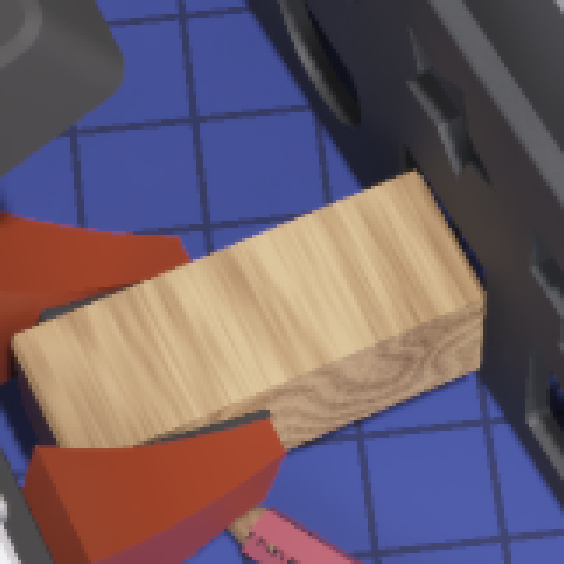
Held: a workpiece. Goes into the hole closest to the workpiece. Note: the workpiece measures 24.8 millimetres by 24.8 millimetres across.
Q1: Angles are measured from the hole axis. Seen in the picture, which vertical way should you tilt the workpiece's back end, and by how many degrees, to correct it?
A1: Down, 3.3°
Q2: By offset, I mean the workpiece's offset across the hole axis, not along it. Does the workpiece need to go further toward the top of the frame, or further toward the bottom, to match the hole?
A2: Further toward the top
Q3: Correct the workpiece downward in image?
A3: No
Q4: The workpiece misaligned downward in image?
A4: Yes
